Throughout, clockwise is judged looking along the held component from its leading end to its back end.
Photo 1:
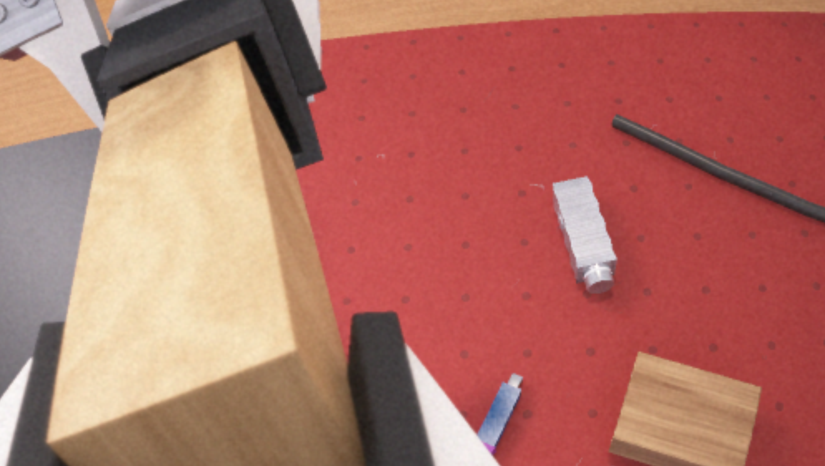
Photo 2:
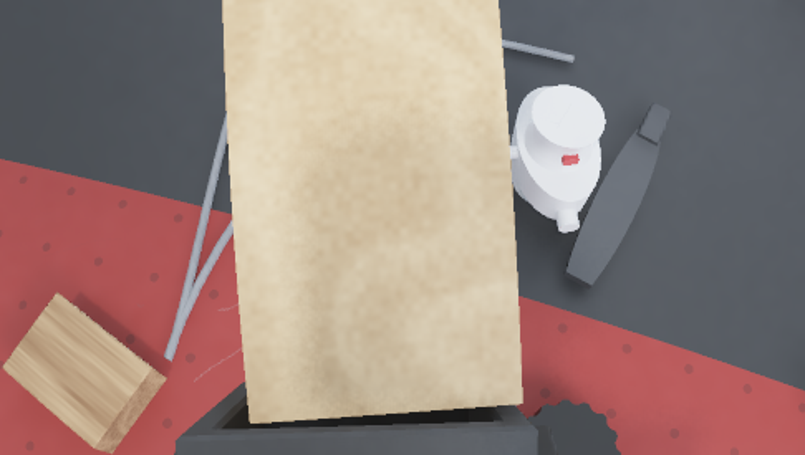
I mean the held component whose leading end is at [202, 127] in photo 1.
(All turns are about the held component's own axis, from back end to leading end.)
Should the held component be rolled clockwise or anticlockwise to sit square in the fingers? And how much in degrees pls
22.9 degrees anticlockwise
